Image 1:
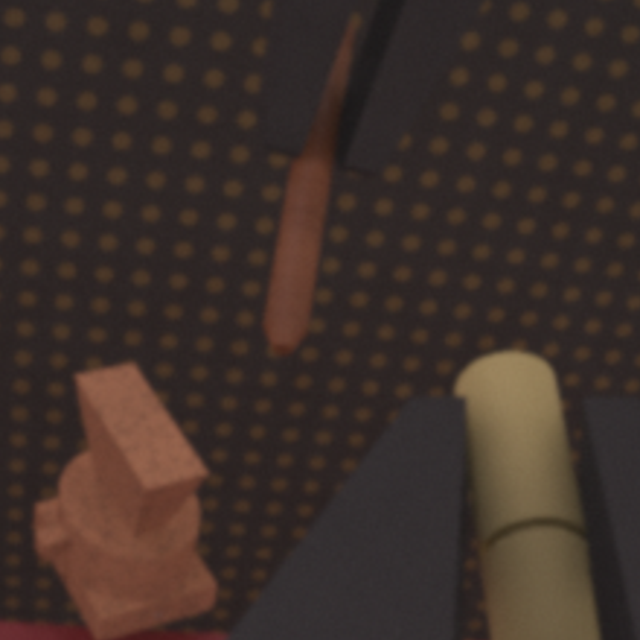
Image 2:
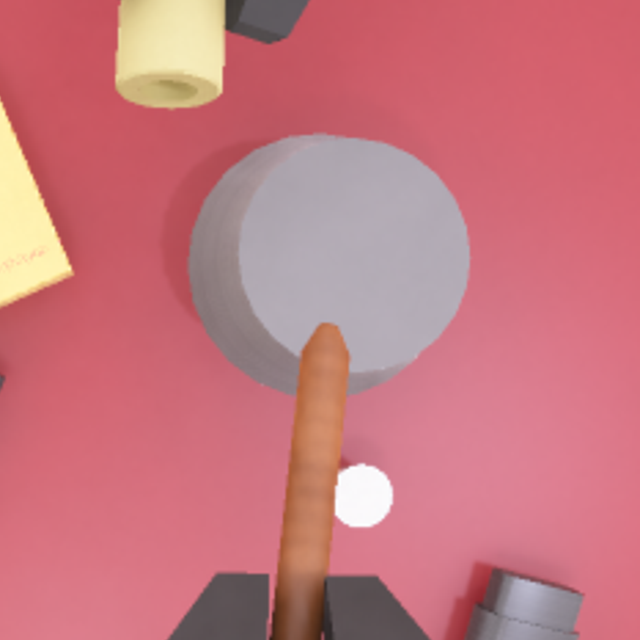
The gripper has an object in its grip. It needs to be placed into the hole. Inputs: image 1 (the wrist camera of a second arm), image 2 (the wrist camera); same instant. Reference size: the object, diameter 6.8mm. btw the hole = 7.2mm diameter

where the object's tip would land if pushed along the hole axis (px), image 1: [286, 478]
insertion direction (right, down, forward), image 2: [0.02, -1.00, -0.05]
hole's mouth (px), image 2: [168, 91]
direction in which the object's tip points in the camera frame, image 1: [-0.04, 0.86, -0.50]
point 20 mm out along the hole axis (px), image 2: [162, 245]
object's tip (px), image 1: [282, 349]

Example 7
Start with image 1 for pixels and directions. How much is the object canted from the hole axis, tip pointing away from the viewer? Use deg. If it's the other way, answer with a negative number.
+8
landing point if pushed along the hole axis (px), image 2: [331, 160]
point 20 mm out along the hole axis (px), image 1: [485, 278]
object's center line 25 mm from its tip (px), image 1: [302, 222]
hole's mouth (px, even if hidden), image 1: [504, 384]

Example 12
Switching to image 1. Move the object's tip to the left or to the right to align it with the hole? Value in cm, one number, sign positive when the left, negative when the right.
-3.07

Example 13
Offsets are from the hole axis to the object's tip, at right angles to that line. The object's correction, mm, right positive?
30.7 mm
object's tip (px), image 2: [328, 326]
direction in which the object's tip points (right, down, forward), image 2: [0.11, -0.98, 0.16]

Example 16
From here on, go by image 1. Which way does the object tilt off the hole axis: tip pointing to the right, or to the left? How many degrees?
10° left

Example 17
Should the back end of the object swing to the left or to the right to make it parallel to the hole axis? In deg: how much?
10° left
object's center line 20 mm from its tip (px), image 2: [314, 463]

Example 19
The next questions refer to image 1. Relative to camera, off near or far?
Far

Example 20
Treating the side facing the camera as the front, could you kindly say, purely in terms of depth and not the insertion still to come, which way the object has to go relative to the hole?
Toward the front
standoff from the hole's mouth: 2.46 cm
